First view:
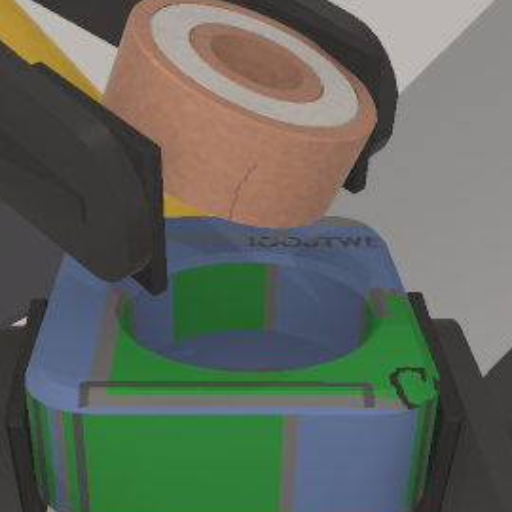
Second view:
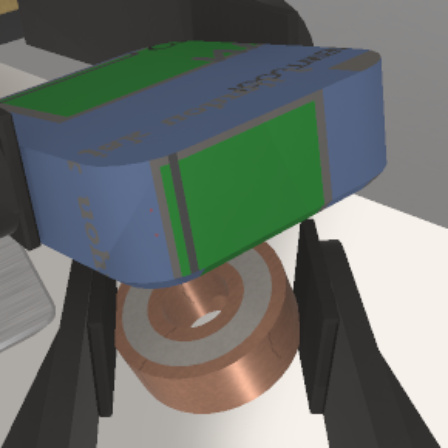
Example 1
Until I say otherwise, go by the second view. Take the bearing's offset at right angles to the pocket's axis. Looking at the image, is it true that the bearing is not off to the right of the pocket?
No
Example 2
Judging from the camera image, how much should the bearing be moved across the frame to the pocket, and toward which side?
0.9 mm toward the left
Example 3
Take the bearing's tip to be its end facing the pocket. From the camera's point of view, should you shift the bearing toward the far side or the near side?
The far side
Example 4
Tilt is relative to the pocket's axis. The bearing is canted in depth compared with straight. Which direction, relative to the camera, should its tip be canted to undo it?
Away from the camera
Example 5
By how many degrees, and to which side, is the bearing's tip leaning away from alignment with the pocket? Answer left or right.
12.0 degrees, left
